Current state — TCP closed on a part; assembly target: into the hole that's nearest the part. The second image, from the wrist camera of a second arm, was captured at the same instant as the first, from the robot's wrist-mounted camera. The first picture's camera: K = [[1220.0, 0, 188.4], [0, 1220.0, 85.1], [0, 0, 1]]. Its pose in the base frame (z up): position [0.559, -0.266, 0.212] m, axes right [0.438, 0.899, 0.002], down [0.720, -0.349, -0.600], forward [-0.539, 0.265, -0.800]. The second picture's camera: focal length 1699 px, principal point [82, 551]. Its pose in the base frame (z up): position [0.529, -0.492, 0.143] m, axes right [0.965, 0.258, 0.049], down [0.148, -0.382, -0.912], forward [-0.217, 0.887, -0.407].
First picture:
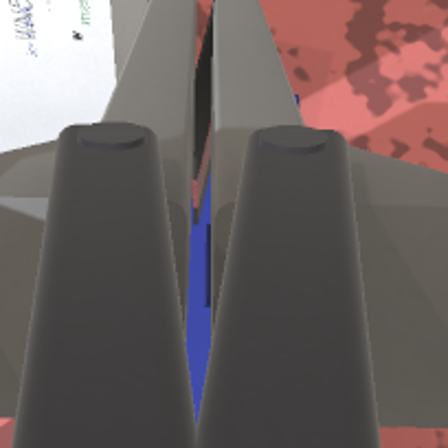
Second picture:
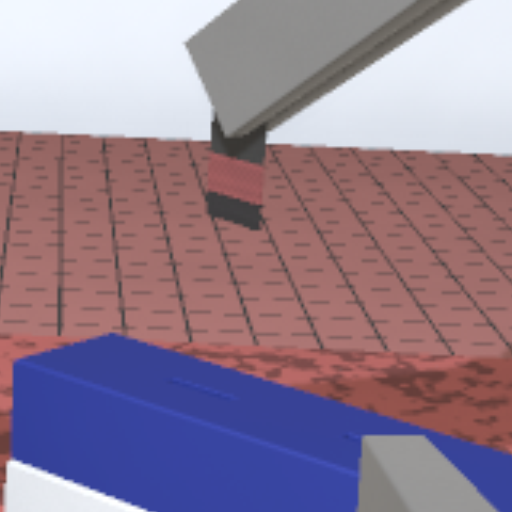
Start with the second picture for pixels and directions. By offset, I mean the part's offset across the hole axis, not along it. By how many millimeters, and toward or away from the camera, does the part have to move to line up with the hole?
4.2 mm away from the camera.

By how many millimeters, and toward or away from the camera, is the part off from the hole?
4.2 mm toward the camera.

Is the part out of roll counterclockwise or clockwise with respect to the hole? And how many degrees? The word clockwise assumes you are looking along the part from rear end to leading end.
clockwise, 10 deg

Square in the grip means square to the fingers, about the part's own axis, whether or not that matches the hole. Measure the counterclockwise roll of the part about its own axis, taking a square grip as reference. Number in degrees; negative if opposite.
-10

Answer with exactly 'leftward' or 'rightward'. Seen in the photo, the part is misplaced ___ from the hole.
rightward

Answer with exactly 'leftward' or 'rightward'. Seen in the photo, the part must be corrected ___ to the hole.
leftward

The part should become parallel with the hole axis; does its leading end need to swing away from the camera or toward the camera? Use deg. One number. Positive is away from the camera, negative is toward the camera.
-1
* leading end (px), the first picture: [205, 183]
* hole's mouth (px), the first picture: [214, 263]
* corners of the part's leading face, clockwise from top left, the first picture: [212, 144], [216, 144], [198, 225], [193, 224]
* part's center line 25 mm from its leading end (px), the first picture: [204, 59]
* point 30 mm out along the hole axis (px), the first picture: [218, 149]
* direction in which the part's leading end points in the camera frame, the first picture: [0.01, 0.60, 0.80]
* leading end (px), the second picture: [232, 222]
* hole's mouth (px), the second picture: [200, 388]
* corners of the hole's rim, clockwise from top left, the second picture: [166, 380], [173, 377], [236, 397], [229, 400]
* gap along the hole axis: 29.4 mm
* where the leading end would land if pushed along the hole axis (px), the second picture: [217, 398]
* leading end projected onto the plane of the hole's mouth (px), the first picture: [202, 292]
